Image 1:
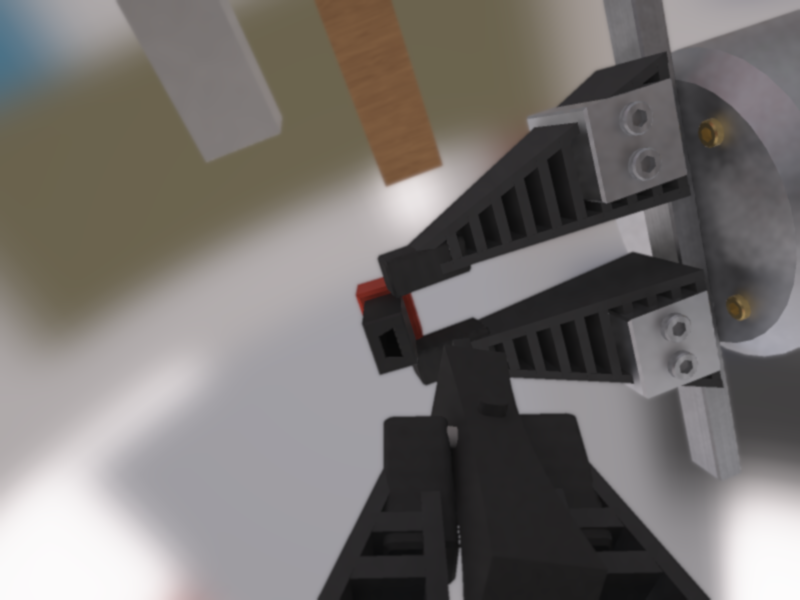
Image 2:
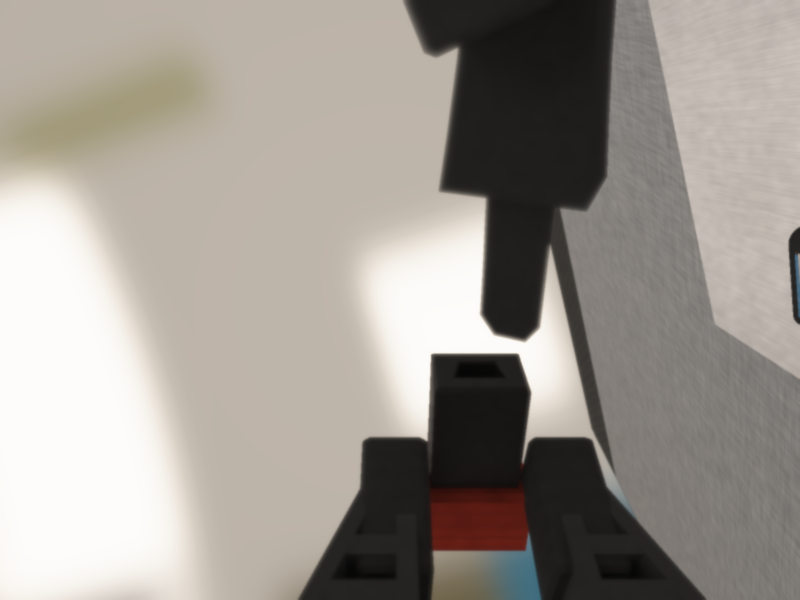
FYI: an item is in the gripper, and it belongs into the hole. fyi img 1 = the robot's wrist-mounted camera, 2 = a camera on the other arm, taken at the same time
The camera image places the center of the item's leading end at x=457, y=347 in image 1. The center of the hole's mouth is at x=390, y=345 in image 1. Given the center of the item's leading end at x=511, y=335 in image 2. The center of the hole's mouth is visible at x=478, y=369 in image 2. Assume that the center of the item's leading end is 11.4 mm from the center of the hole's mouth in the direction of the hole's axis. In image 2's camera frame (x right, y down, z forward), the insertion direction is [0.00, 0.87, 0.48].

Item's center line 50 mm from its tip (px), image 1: x=524, y=587
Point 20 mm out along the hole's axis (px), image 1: x=390, y=394
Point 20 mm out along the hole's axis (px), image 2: x=493, y=195
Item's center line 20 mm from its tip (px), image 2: x=533, y=91
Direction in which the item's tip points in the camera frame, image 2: [0.02, 0.88, 0.48]
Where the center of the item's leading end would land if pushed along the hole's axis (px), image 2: x=500, y=437
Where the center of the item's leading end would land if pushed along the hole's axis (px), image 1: x=450, y=323
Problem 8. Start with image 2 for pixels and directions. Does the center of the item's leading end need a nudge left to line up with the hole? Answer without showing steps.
Yes
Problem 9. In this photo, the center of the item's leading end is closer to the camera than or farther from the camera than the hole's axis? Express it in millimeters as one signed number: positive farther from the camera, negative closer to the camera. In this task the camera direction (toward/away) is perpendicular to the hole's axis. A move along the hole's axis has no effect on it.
-10.8
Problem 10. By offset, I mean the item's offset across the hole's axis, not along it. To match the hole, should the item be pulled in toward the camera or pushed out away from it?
Pushed out
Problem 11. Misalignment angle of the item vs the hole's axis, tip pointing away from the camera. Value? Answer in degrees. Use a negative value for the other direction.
0
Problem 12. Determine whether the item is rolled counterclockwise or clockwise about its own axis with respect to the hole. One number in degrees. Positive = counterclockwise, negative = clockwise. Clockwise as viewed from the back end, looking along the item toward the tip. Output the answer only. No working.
-26
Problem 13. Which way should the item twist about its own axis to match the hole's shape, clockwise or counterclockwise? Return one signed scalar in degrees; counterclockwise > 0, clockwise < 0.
26
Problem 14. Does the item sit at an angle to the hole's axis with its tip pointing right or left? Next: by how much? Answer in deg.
Right, 1 degree
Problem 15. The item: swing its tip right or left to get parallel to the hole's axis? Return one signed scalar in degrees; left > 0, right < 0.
1
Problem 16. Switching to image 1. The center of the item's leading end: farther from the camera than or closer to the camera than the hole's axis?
Closer
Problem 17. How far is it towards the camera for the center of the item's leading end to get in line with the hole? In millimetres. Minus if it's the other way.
-2.4
